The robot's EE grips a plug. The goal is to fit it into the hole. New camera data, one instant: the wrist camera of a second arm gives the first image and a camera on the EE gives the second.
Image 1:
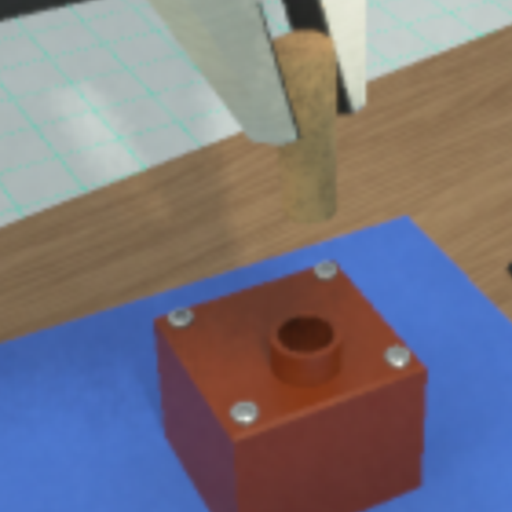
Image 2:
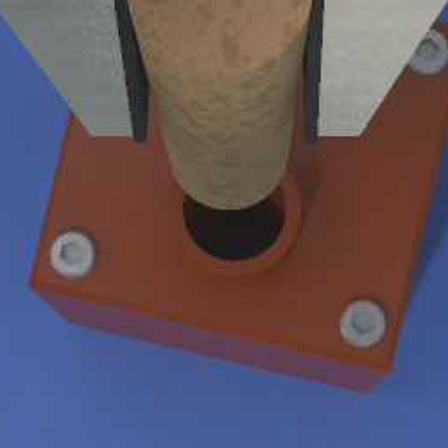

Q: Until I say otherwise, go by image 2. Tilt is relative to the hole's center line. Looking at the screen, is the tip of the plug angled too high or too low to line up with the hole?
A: Too low
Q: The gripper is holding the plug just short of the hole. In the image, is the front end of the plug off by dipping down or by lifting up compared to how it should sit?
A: down
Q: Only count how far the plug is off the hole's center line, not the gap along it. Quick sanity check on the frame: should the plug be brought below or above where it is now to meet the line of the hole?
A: Above
